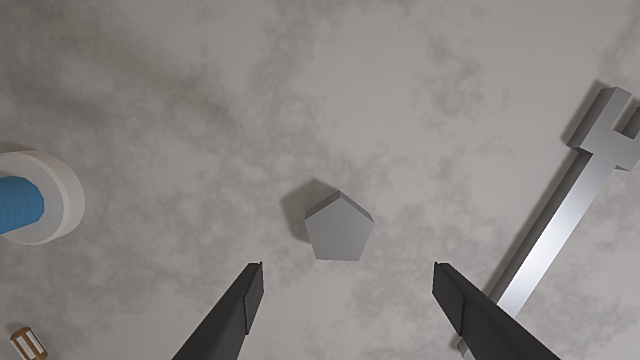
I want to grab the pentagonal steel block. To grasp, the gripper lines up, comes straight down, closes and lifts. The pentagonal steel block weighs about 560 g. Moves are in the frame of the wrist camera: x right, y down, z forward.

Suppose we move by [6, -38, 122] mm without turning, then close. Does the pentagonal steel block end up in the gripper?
No
